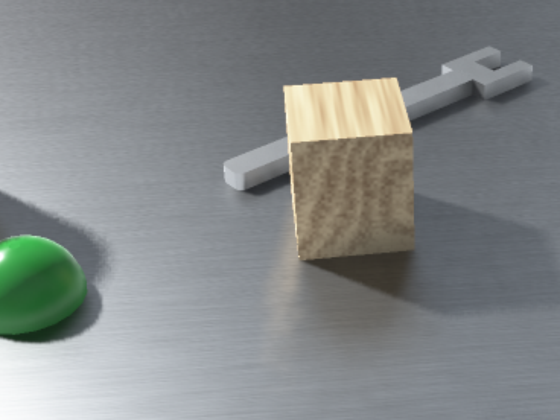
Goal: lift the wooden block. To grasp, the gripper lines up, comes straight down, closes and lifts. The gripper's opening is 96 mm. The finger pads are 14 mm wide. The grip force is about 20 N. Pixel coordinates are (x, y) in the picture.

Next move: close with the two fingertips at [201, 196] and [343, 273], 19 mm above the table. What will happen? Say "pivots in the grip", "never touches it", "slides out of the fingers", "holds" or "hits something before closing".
never touches it
